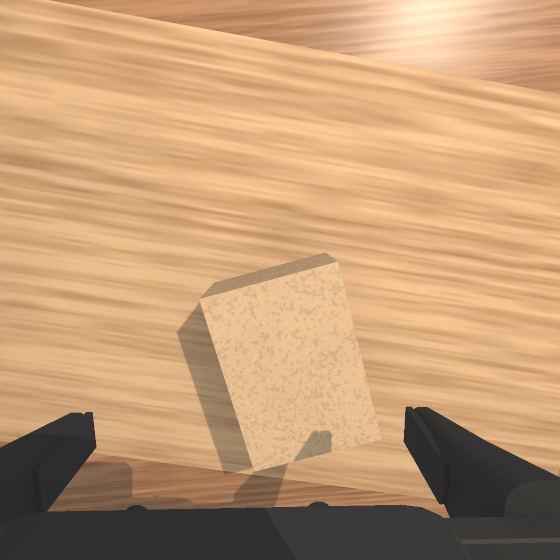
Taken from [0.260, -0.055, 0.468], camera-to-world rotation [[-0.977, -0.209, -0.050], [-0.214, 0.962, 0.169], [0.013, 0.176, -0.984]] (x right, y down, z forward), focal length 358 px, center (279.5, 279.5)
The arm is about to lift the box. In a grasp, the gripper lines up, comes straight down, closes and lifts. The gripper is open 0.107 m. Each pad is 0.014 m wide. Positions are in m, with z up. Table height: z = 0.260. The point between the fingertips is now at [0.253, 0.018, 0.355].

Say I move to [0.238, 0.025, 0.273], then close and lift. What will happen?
It's held firmly, and lifts cleanly.

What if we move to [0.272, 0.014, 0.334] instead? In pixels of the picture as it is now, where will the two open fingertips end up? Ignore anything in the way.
[74, 382] and [343, 378]

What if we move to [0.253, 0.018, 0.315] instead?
[139, 377] and [373, 373]

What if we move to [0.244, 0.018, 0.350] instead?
[127, 425] and [422, 420]
